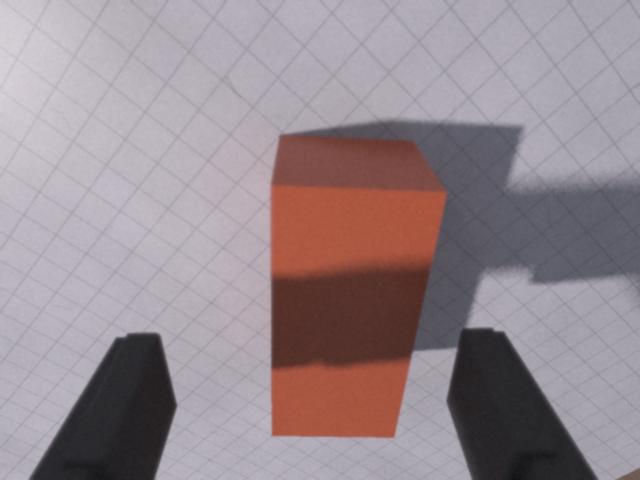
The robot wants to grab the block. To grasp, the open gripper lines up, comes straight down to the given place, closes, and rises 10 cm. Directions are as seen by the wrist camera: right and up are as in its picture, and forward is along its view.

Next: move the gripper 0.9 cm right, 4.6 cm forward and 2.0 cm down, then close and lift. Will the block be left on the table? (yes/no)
no
